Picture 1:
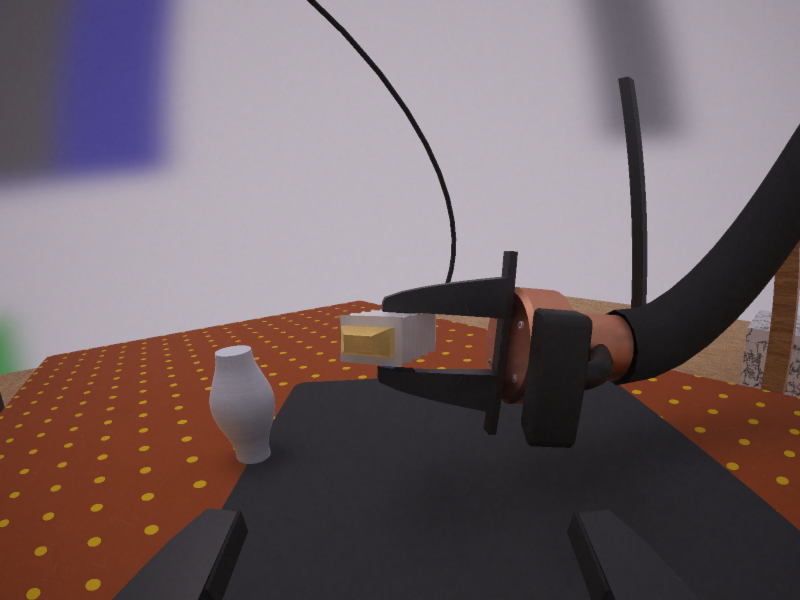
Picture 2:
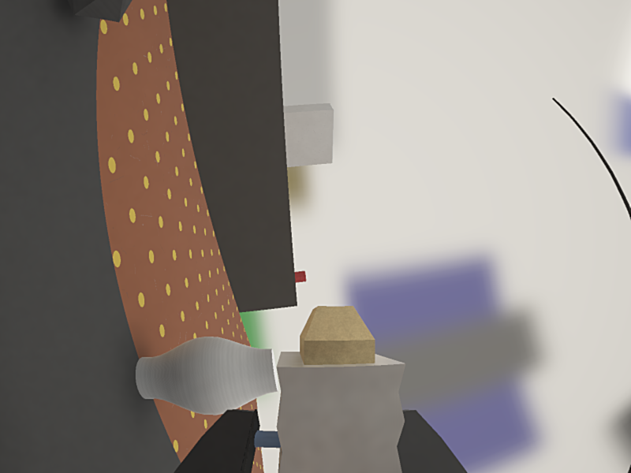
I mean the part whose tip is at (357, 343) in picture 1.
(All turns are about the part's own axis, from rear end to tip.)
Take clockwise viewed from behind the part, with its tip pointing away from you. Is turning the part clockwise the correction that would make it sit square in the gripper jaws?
no
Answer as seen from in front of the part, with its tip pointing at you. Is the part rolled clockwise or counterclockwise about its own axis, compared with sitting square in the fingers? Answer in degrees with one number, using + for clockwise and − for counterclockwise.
-6
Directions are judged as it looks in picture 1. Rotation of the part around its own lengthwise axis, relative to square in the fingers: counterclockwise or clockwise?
counterclockwise
